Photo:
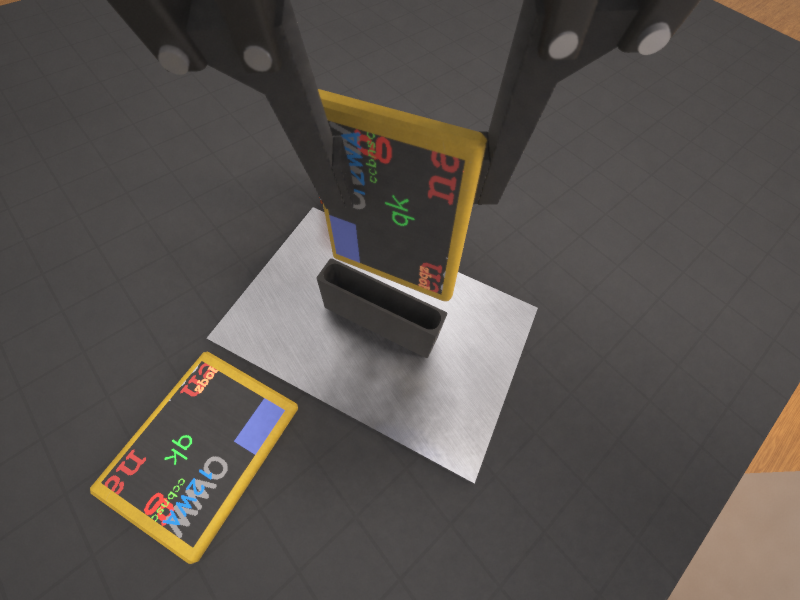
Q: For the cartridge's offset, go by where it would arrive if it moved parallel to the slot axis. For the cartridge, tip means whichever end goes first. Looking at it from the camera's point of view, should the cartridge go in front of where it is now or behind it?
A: front
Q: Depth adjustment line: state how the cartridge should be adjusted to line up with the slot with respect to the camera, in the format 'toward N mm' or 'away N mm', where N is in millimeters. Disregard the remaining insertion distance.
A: toward 2 mm
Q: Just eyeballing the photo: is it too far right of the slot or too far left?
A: It's too far right.
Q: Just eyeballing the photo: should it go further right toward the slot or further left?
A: It should go further left.
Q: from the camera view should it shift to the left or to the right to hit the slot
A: to the left
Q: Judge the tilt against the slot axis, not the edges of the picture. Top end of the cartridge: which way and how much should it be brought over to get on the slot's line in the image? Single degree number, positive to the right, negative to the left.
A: 2.8°
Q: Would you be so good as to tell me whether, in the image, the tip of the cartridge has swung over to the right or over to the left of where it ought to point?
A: It has swung 2.8° over to the right.
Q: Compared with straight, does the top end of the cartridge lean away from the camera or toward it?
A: away
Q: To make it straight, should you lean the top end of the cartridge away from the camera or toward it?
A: toward
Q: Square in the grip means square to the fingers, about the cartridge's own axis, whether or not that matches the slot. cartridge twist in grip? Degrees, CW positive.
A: +25.9°
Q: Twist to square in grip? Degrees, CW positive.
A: -25.9°
